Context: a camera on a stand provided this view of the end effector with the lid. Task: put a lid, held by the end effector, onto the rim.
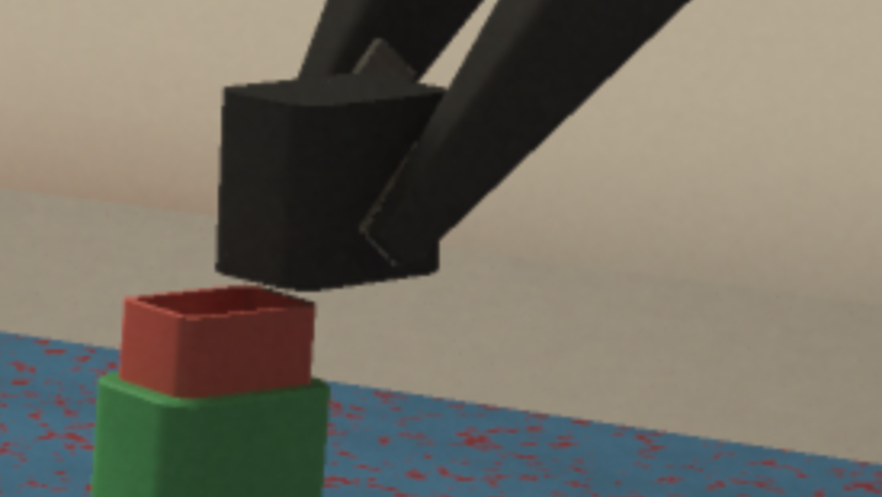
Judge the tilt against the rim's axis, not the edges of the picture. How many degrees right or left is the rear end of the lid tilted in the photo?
1.6° left.

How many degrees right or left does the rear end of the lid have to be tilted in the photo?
1.6° right.

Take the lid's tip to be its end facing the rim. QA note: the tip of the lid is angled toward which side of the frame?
Right

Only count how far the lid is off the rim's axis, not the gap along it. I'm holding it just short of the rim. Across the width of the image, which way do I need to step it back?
To the left.

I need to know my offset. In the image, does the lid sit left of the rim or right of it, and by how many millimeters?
Right of it, 14.5 mm

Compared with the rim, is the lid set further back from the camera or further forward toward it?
Further back

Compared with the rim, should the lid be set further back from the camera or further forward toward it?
Further forward

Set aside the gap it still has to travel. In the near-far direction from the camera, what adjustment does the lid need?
Move it nearer the camera.
